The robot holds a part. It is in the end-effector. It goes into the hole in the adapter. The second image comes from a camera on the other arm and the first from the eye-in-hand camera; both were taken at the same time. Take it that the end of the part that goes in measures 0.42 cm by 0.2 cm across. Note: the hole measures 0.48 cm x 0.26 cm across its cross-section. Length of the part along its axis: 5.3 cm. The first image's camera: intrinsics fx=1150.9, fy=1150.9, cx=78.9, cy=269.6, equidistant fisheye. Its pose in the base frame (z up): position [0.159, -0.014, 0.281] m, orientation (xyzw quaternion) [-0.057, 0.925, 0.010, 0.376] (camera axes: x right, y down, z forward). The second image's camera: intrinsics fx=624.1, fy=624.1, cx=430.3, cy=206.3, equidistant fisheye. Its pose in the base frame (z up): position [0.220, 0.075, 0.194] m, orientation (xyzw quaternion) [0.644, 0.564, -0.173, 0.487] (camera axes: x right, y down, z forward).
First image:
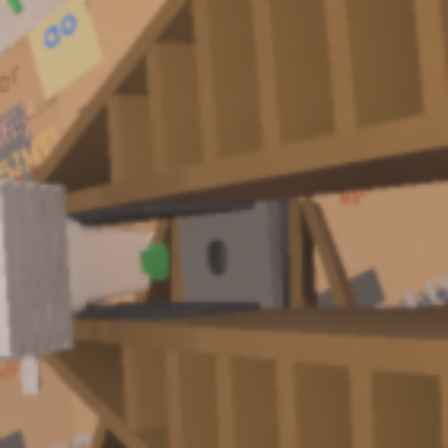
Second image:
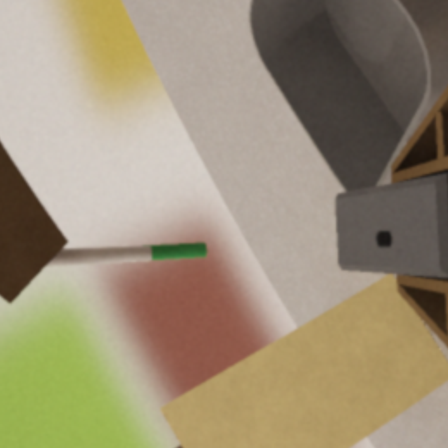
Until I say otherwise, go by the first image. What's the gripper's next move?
It's lined up and straight, so slide it straight in.

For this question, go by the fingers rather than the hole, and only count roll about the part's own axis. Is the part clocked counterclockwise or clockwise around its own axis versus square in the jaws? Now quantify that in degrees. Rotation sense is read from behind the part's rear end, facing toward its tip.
0°
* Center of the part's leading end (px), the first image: [160, 261]
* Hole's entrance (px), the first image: [217, 257]
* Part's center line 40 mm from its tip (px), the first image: [19, 269]
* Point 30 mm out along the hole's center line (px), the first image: [155, 261]
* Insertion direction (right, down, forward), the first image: [0.34, -0.02, 0.94]
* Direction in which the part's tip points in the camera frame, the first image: [0.34, -0.02, 0.94]
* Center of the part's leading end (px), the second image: [203, 249]
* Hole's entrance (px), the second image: [383, 239]
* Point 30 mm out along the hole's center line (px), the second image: [190, 250]
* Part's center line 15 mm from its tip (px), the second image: [94, 255]
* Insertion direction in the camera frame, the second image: [0.83, -0.03, 0.56]
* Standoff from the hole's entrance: 28.1 mm
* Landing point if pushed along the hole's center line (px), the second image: [383, 239]
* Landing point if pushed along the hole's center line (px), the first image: [217, 257]

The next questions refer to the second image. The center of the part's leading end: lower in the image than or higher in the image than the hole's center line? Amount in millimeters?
0.0 mm
